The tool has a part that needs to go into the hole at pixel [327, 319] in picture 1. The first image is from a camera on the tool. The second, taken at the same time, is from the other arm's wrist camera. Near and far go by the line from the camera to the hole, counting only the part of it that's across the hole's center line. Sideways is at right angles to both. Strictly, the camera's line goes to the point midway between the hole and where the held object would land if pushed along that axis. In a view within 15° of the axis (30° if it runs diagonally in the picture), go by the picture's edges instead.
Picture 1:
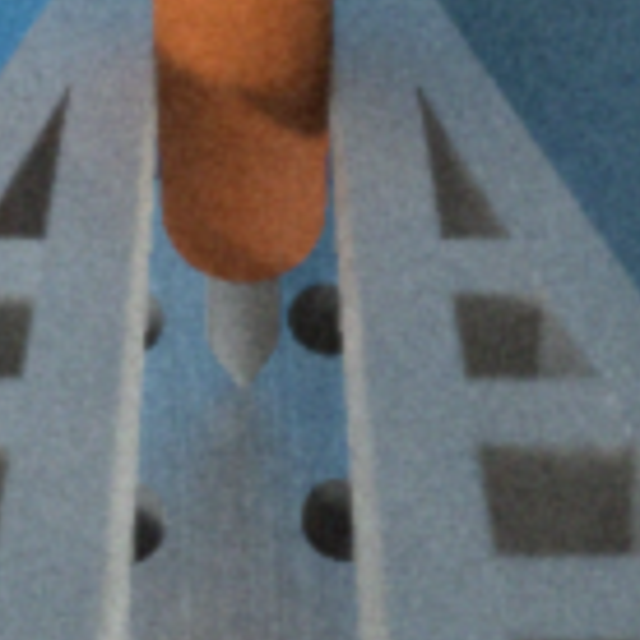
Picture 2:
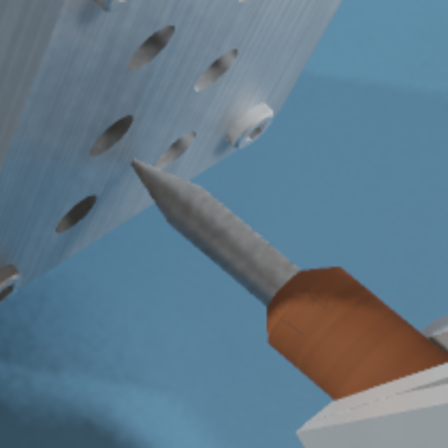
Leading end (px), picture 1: [243, 383]
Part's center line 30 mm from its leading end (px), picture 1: [243, 93]
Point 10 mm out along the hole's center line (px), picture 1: [343, 220]
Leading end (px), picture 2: [133, 161]
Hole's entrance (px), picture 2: [76, 214]
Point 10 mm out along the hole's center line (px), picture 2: [151, 294]
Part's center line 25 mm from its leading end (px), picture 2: [354, 348]
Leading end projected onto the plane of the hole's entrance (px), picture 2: [131, 160]
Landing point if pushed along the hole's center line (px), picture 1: [243, 385]

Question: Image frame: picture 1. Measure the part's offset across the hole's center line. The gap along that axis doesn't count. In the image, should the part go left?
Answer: No

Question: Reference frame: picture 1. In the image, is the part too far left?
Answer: Yes

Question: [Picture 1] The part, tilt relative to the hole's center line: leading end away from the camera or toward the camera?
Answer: Away

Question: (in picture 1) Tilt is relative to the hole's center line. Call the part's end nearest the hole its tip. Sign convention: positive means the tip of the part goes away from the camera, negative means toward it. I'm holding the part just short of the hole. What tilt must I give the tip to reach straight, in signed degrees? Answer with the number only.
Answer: -4

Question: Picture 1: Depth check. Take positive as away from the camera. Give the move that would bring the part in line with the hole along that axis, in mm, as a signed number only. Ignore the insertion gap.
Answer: +5

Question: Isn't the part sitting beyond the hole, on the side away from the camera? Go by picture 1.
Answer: No

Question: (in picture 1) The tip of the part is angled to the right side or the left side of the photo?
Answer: It is angled to the right side.
